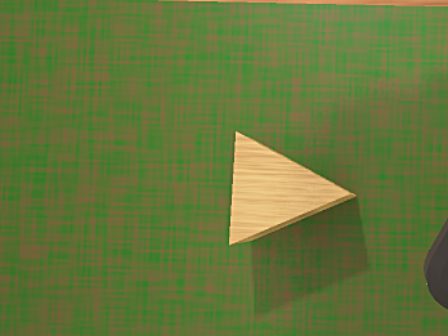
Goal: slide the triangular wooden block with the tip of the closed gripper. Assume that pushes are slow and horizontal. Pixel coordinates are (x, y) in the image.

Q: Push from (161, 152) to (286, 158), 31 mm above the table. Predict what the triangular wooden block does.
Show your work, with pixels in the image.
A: In the image, it goes mostly right.
The center of mass is at (280, 191).
The push's line passes above the center of mass.
Pushing right, above the center of mass, turns it clockwise.
Answer: It slides, and turns clockwise by about 50° (seen from above).
